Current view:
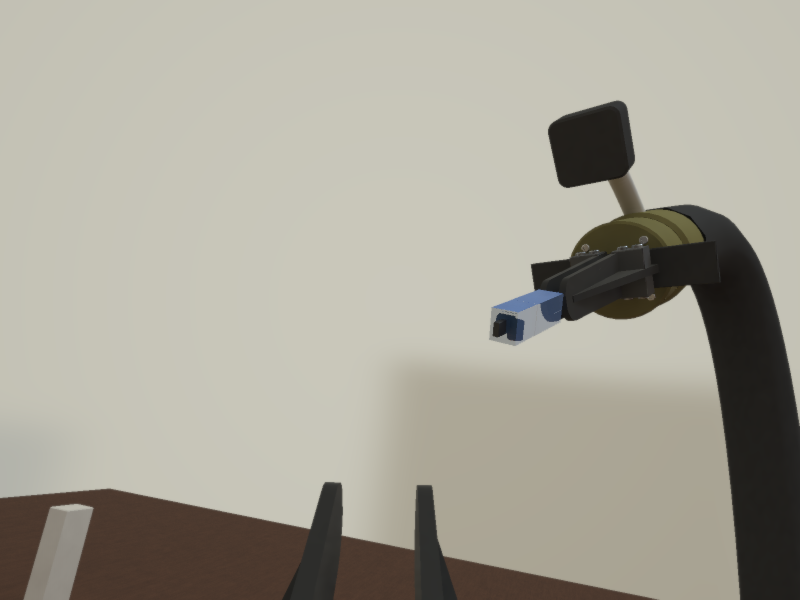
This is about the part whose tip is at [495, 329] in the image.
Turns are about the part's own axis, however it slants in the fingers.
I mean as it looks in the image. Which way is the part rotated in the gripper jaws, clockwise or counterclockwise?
Clockwise
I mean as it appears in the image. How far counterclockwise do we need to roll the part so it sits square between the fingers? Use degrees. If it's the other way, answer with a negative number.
14.0
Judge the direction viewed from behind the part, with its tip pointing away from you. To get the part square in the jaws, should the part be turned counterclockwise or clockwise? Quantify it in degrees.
Clockwise, 14.0°
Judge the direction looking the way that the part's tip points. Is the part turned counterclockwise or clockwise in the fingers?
Counterclockwise
